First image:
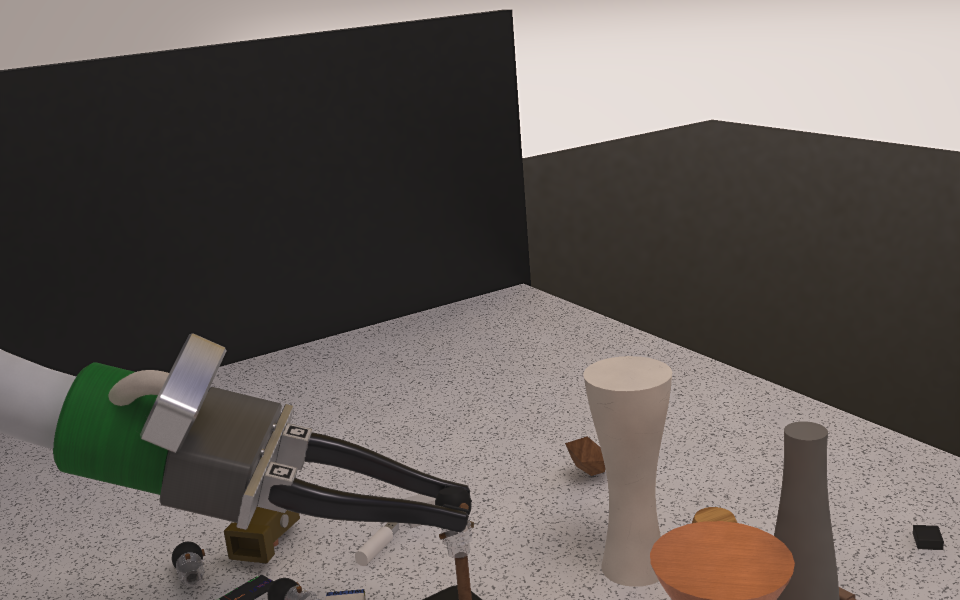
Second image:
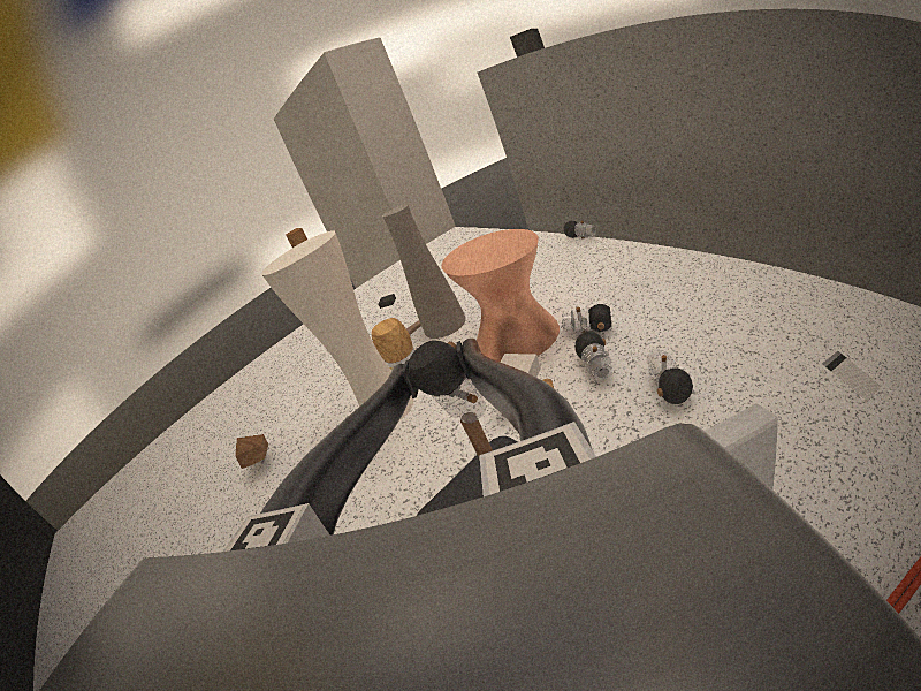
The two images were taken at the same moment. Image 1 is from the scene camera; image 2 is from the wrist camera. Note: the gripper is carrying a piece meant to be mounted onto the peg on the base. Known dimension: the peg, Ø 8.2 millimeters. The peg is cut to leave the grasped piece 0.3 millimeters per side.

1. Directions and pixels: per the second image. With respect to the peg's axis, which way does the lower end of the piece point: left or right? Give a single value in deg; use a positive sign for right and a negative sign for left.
12

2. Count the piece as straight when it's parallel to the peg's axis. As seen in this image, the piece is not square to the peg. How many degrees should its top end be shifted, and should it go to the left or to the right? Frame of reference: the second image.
12 degrees, to the right

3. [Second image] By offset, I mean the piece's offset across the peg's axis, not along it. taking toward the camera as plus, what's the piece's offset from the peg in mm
+1 mm

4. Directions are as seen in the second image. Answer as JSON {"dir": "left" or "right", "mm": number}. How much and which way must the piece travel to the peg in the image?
{"dir": "left", "mm": 4}

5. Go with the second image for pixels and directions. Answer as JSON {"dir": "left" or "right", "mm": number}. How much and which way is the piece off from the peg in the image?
{"dir": "right", "mm": 4}
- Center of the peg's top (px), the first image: x=460, y=555
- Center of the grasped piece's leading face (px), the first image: x=459, y=554
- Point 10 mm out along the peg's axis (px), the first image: x=459, y=541
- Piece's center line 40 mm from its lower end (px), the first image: x=451, y=491
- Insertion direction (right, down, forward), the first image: [0.08, 0.94, 0.32]
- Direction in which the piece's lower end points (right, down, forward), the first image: [0.11, 0.99, 0.11]
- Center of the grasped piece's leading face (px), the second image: x=473, y=411
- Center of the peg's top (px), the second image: x=467, y=417
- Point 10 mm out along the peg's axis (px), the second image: x=461, y=403
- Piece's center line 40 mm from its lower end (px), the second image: x=425, y=355
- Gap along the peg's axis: 3 mm
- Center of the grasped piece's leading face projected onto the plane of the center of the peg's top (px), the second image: x=475, y=415
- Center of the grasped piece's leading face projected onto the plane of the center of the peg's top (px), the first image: x=459, y=558

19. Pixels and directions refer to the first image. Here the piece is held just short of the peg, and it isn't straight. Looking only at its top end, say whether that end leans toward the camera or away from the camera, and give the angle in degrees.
Away from the camera, 12°

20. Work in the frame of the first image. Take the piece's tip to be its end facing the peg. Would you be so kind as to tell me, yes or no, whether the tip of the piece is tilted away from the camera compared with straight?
No
